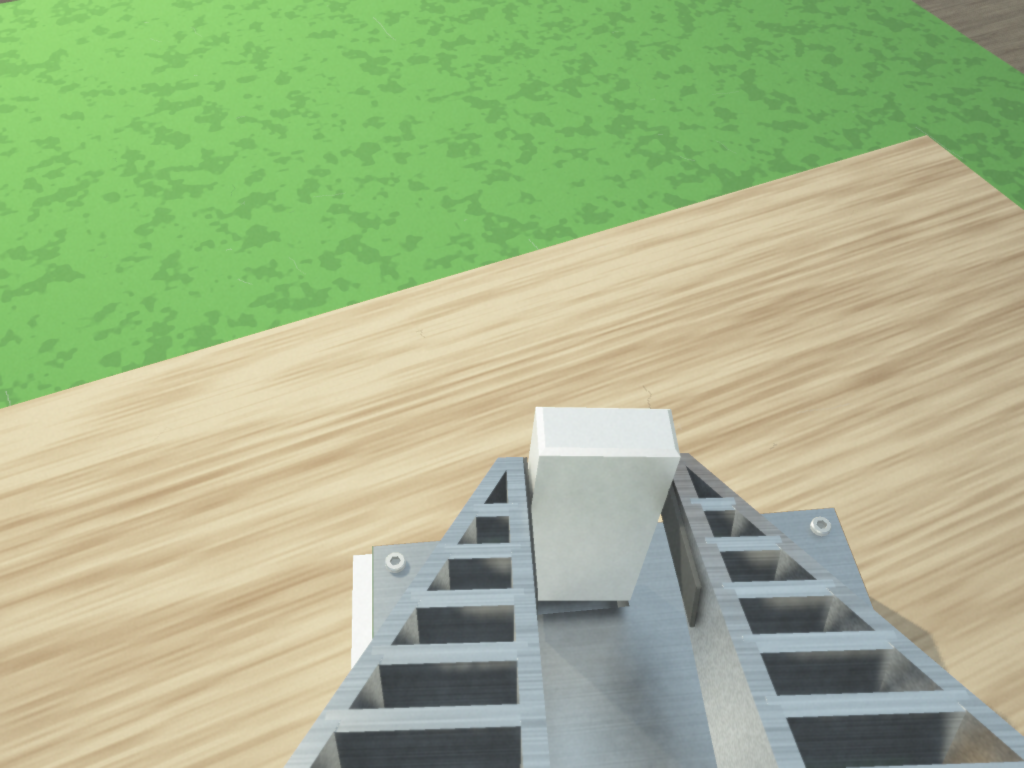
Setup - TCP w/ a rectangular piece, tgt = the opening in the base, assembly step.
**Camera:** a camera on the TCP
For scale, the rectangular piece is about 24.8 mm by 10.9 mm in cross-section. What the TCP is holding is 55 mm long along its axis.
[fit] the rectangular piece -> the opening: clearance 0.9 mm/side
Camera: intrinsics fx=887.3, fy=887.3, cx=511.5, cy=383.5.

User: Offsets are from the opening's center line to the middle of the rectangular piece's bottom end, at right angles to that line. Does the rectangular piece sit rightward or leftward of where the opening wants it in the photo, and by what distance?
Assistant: Rightward, 0.9 mm
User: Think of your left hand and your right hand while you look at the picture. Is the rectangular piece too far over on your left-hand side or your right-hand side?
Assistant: It's too far over on the right-hand side.
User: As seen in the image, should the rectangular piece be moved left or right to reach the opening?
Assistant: Left
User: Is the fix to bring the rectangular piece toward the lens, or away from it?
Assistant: Away from the lens, 0.7 mm.
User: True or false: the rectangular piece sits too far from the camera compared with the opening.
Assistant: False
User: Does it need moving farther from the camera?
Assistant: Yes.
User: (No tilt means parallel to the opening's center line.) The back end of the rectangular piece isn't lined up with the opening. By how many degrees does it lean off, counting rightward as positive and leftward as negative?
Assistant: +3°
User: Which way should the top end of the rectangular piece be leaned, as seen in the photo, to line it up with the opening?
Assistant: Left
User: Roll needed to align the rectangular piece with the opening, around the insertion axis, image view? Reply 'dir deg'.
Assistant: ccw 4
